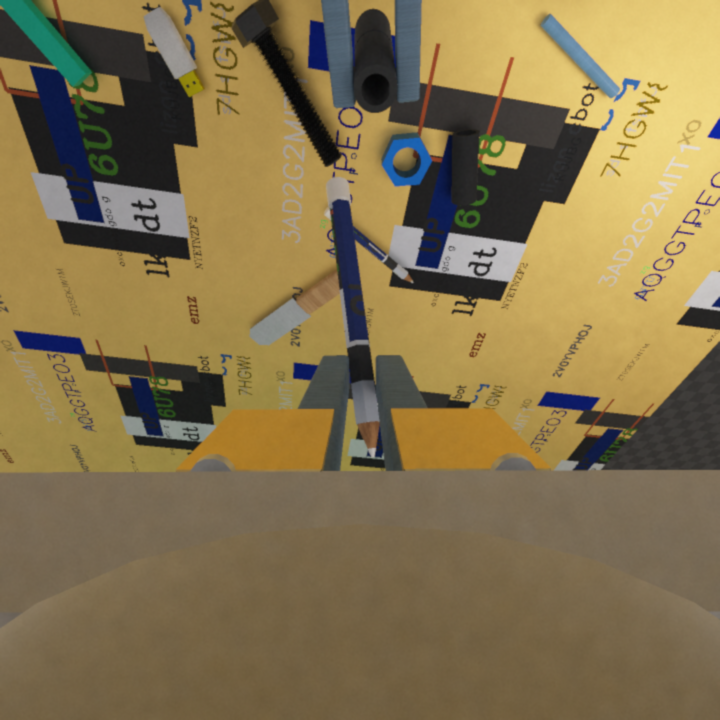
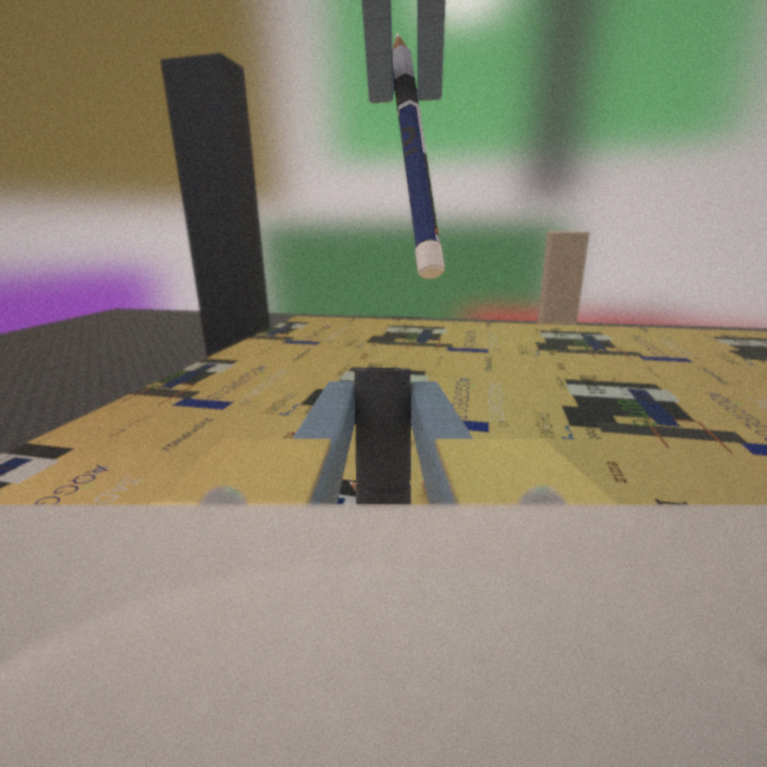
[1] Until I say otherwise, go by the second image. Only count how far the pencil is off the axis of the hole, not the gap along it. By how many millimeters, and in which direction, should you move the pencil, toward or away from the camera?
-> 19.1 mm toward the camera

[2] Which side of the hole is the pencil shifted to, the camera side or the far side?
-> The far side, 19.1 mm.

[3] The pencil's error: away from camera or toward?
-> Away from the camera.

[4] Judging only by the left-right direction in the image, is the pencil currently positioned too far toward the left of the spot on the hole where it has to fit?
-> No

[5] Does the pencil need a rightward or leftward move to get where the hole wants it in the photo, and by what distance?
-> Leftward, 15.4 mm

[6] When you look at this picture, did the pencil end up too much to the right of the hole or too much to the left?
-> right

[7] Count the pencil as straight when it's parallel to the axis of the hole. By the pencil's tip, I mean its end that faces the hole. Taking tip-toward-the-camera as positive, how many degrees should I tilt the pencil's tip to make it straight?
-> -19 degrees

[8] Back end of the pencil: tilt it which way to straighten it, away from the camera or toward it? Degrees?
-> Toward the camera, 19°

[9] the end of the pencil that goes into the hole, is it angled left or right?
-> right
